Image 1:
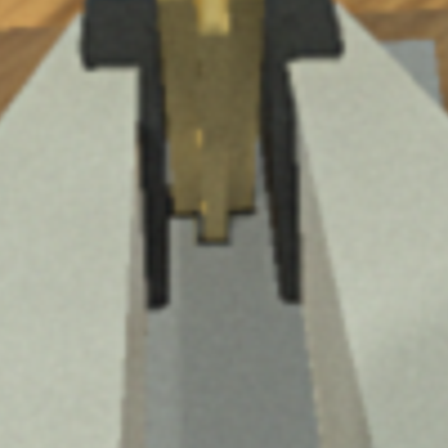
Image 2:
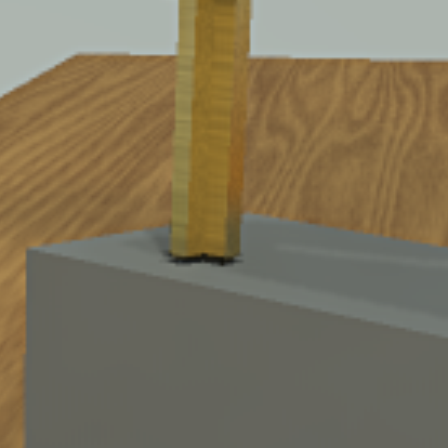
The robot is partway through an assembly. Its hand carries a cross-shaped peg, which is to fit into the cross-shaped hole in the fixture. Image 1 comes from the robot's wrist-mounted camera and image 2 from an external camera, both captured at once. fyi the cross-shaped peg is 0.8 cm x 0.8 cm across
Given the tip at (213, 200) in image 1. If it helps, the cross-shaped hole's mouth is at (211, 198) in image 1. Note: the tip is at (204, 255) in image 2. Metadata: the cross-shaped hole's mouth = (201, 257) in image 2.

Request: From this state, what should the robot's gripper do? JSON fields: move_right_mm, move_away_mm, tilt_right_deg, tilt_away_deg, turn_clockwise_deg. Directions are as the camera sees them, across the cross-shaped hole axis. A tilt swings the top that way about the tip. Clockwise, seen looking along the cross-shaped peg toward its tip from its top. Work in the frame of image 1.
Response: {"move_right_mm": -0.2, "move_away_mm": 0.3, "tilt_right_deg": 0, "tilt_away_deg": 0, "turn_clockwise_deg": 0}
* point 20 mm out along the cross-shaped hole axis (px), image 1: (210, 138)
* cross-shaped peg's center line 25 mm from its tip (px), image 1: (212, 123)
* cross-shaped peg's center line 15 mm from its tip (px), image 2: (210, 114)
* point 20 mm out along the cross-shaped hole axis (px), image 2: (209, 67)
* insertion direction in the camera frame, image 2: [0.00, 0.95, 0.32]
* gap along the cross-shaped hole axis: 0.2 mm
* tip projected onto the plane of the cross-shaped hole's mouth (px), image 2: (204, 257)
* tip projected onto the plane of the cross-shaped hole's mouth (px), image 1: (213, 201)

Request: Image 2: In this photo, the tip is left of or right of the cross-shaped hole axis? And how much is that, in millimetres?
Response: 0.3 mm right
